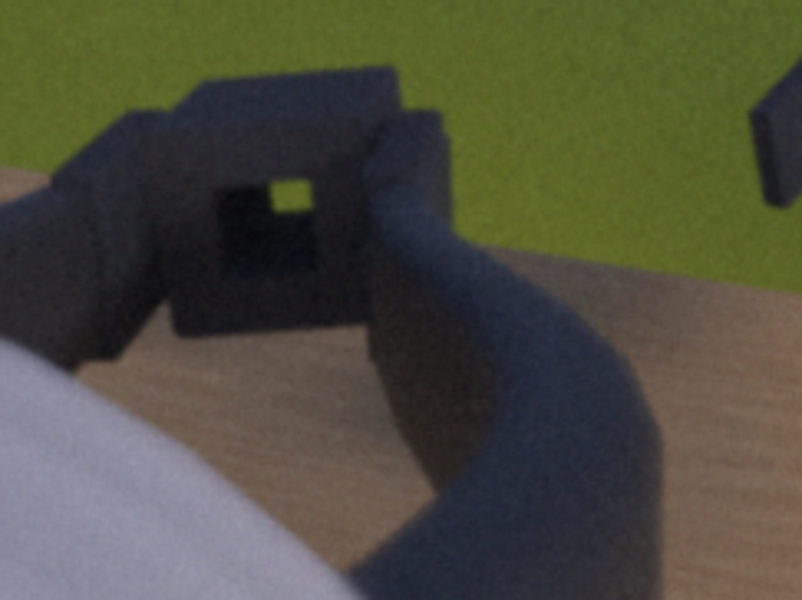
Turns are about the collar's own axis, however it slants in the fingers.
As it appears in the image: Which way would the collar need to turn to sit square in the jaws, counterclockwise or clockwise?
Clockwise

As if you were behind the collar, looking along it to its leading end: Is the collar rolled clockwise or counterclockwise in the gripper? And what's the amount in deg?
Counterclockwise, 5 degrees
